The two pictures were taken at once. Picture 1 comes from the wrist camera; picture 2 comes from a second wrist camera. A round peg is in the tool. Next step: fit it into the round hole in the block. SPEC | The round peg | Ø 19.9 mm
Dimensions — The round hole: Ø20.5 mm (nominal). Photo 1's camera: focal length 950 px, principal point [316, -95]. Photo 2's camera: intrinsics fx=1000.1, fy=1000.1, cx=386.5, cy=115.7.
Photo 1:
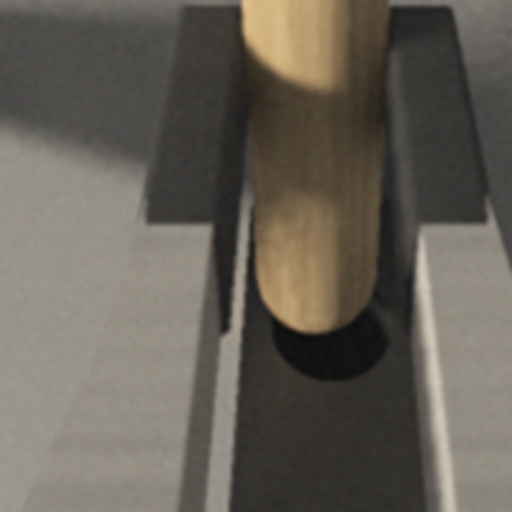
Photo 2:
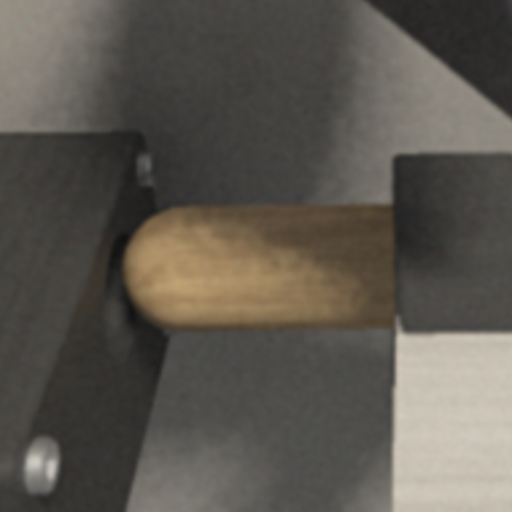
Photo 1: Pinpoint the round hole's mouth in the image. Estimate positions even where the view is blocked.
[331, 324]
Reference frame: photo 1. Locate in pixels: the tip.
[316, 304]
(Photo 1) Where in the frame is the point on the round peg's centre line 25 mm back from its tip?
[316, 203]
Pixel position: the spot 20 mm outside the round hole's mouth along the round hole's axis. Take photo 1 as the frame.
[332, 245]
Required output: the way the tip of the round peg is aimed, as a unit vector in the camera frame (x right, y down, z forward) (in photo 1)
[0.00, 0.86, 0.52]
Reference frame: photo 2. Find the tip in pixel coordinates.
[125, 270]
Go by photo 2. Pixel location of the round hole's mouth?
[122, 297]
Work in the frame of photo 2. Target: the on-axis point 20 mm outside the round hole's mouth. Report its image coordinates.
[248, 296]
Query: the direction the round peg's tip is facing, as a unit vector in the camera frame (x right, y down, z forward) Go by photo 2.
[-1.00, 0.02, -0.01]
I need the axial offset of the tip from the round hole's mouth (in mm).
0.2
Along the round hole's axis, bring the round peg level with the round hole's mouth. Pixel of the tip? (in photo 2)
[124, 270]
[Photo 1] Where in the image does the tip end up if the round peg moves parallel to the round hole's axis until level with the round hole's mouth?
[316, 305]
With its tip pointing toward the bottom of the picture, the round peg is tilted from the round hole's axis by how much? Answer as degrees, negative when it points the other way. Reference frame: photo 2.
0
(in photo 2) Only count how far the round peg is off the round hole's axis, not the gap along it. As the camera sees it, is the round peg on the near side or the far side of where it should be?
the far side
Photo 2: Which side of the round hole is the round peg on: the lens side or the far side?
the far side
